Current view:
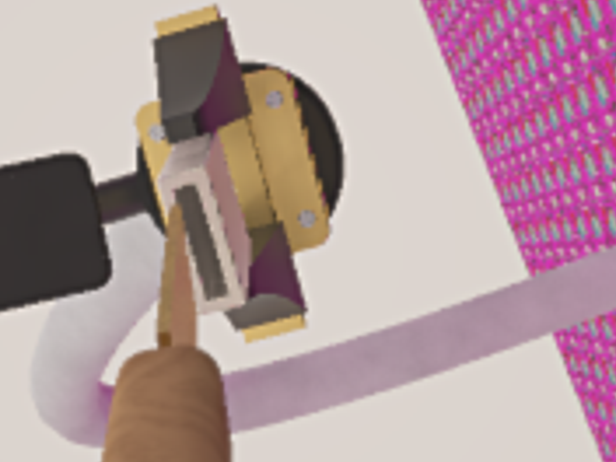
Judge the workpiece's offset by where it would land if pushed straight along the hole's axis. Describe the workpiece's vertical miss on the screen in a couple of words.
Too far up
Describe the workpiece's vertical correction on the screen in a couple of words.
Move it down
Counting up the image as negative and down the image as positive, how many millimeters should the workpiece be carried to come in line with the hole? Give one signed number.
+3 mm
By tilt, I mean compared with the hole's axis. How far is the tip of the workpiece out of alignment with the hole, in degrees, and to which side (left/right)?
3 degrees, left
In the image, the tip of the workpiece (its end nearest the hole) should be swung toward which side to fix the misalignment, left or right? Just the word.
right
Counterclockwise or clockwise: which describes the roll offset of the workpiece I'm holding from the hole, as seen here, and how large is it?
Clockwise, 8°.
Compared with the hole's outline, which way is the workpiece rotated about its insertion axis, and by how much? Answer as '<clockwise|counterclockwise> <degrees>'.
clockwise 8
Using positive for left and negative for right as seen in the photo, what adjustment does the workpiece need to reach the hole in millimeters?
-2 mm
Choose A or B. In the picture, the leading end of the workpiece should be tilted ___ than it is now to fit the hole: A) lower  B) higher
A
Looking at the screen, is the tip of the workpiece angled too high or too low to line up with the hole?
Too high
